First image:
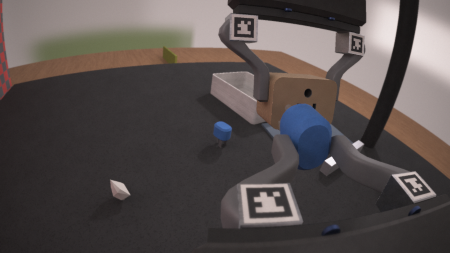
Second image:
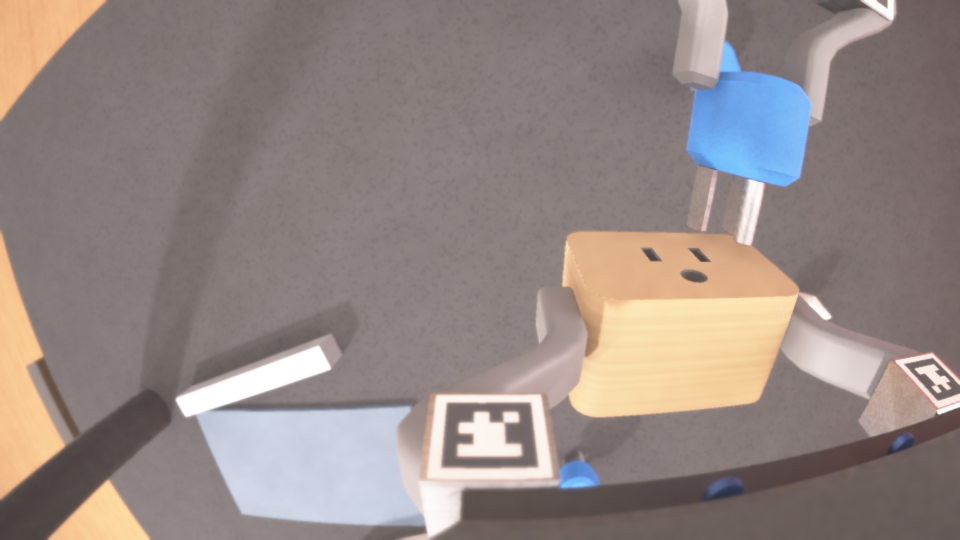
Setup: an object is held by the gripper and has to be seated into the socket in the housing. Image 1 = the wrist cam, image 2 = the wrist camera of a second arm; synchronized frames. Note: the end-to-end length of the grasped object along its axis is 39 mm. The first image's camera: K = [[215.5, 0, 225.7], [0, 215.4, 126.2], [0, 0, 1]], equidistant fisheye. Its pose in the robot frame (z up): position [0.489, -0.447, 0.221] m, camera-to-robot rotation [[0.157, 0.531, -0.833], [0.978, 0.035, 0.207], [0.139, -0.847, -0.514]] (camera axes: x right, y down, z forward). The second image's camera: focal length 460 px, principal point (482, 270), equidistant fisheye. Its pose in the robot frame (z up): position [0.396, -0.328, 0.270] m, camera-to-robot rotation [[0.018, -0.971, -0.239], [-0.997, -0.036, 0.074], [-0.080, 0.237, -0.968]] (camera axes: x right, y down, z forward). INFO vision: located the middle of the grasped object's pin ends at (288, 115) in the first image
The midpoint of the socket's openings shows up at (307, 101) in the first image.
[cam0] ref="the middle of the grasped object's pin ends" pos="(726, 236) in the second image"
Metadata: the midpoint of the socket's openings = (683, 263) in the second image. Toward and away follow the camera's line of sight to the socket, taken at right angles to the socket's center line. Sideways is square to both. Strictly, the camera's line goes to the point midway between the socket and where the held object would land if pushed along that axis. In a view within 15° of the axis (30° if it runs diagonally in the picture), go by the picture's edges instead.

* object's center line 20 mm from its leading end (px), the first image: (300, 130)
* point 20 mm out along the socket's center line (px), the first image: (324, 109)
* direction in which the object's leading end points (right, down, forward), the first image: [-0.07, -0.45, 0.89]
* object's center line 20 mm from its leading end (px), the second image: (742, 157)
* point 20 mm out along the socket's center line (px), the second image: (698, 177)
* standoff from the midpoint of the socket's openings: 0.0035 m
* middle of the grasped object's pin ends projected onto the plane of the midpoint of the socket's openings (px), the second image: (723, 249)
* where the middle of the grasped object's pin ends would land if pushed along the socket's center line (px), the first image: (286, 114)

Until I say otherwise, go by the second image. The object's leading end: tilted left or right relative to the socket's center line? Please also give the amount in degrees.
2° left

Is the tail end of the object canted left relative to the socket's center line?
no

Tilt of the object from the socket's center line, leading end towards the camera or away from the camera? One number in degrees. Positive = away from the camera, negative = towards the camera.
-9

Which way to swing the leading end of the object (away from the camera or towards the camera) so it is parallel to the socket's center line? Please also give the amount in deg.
9° away

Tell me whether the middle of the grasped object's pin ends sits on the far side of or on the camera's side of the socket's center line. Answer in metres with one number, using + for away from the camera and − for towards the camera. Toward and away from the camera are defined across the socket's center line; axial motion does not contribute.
+0.0150

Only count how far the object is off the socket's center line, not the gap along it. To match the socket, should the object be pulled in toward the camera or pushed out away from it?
Pulled in

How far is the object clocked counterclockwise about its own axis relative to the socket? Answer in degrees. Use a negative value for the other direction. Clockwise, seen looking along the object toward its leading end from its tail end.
+12
